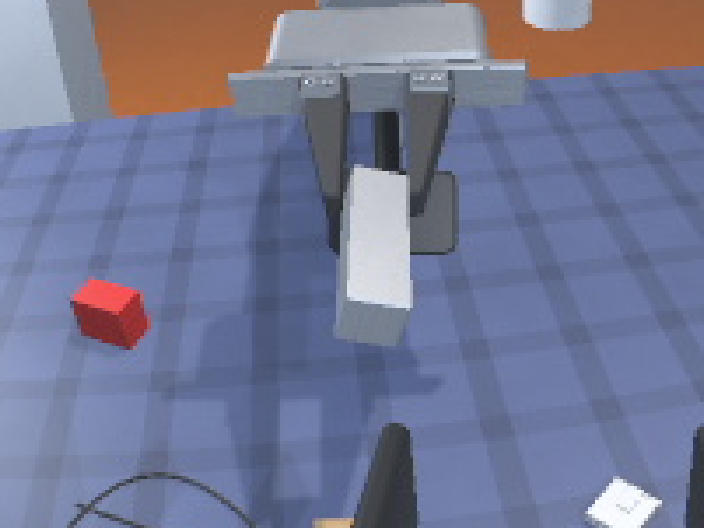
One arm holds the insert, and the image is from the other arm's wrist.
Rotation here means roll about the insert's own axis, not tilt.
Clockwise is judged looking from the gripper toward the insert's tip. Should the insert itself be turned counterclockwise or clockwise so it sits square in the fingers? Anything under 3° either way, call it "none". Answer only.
clockwise
